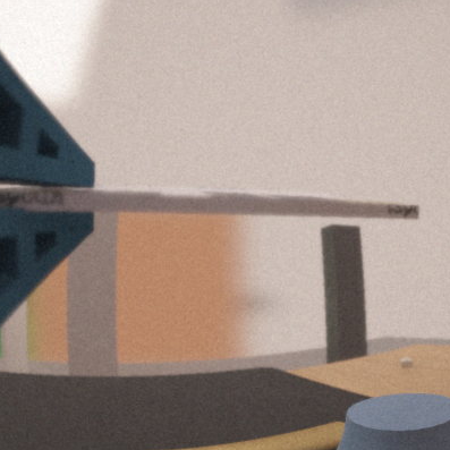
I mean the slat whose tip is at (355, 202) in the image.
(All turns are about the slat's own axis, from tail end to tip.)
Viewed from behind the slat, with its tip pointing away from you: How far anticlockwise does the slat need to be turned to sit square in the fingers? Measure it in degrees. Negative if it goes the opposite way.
4
